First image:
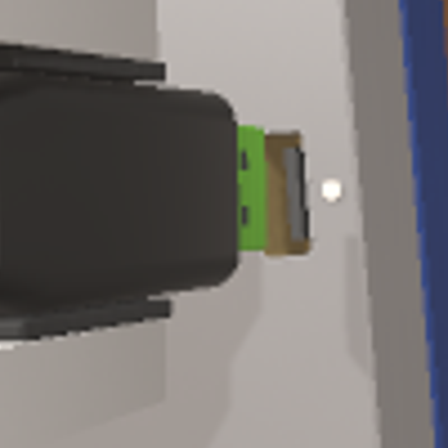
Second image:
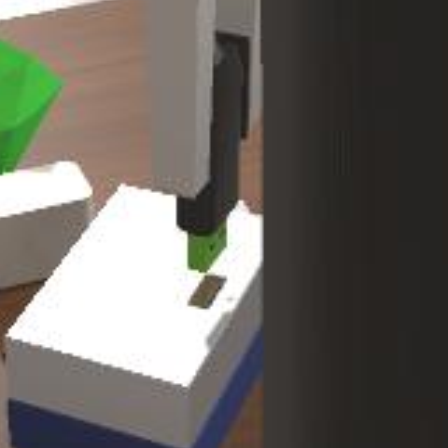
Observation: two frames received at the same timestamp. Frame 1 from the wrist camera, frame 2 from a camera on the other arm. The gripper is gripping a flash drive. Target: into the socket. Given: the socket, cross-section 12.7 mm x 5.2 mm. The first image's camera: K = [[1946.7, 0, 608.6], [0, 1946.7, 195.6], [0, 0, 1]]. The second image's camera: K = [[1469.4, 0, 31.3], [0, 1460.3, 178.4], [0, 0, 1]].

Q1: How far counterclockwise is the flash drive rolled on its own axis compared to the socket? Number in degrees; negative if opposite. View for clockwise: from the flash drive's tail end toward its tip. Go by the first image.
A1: -3.5

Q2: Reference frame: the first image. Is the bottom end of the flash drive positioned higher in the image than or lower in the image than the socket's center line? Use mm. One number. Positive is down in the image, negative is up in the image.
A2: -0.7

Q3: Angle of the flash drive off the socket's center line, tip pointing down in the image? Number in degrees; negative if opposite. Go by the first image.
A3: 0.0

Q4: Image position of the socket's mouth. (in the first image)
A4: (282, 194)

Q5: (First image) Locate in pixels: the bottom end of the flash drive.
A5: (245, 188)

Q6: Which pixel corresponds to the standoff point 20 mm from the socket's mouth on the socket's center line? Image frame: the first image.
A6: (202, 196)

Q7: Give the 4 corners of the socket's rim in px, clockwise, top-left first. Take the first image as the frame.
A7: (253, 134), (301, 130), (311, 254), (263, 258)

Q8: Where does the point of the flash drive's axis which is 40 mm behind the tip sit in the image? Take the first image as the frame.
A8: (46, 193)

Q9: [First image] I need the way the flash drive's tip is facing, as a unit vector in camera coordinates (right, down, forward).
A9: [0.21, -0.01, 0.98]

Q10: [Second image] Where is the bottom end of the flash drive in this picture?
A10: (207, 257)

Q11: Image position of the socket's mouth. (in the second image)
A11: (207, 291)

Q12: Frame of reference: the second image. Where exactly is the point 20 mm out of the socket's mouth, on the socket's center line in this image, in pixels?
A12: (207, 221)

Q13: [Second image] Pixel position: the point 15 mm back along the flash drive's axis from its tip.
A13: (208, 203)

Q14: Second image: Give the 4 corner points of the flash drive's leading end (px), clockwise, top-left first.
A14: (209, 241), (227, 246), (205, 274), (187, 269)

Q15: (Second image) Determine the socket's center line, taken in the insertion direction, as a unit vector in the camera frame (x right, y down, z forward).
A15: [0.06, 0.83, 0.56]

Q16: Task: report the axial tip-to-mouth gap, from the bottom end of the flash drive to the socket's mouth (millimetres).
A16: 9.2 mm

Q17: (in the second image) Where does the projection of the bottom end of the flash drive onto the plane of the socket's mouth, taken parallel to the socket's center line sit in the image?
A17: (207, 289)

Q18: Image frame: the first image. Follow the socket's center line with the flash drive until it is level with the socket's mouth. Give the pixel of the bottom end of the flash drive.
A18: (280, 187)
